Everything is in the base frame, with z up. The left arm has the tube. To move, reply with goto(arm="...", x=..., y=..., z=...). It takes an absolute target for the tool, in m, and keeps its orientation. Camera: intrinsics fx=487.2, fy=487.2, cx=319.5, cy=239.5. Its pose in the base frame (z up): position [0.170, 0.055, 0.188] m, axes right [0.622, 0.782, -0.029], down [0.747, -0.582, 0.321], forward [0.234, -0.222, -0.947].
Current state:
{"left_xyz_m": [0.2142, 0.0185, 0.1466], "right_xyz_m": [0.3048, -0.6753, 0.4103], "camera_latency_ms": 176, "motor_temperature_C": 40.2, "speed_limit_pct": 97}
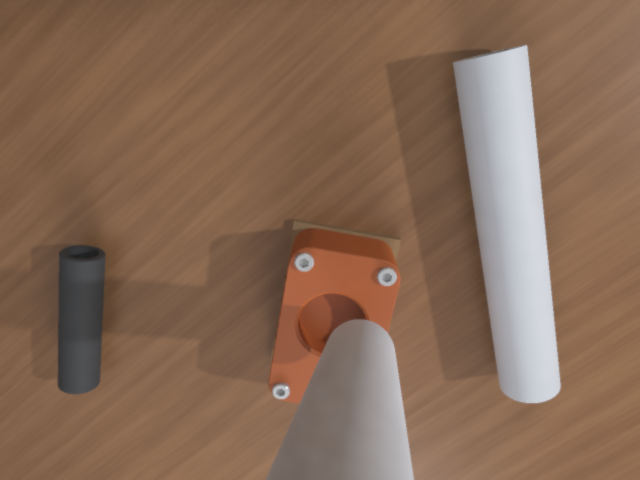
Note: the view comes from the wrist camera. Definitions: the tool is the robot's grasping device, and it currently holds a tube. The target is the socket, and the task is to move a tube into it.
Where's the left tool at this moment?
[0.2142, 0.0185, 0.1466]
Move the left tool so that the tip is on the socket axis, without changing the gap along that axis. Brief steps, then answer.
Now at [0.2142, 0.0185, 0.1466]
Move by [-0.0065, -0.0070, 0.0000]
x: 0.2142 - 0.0065 = 0.2077
y: 0.0185 - 0.0070 = 0.0115
z: 0.1466 + 0.0000 = 0.1466
Final answer: goto(arm="left", x=0.2077, y=0.0115, z=0.1466)
